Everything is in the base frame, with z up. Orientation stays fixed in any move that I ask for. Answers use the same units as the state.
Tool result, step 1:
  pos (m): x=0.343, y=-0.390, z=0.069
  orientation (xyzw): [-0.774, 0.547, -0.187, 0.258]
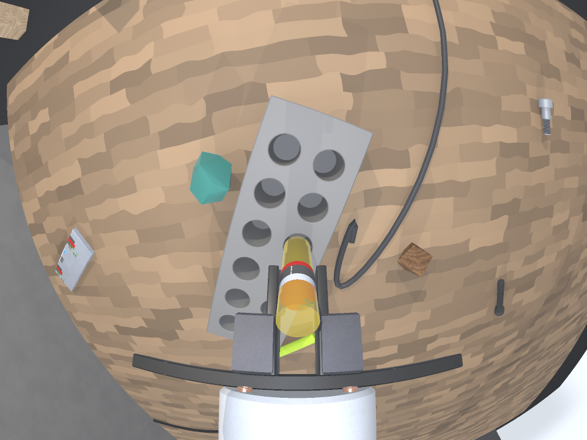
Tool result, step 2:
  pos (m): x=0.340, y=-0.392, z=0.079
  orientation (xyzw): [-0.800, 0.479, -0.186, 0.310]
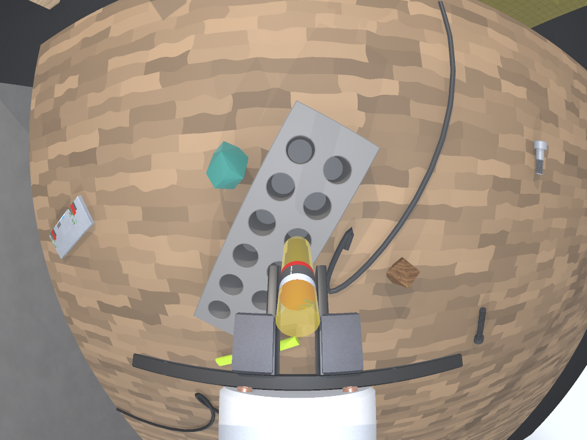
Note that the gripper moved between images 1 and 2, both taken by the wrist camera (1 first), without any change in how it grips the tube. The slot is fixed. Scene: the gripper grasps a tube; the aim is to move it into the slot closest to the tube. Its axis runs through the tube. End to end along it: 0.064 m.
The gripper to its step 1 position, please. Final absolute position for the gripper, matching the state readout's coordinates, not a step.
x=0.343, y=-0.390, z=0.069
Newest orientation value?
[-0.800, 0.479, -0.186, 0.310]
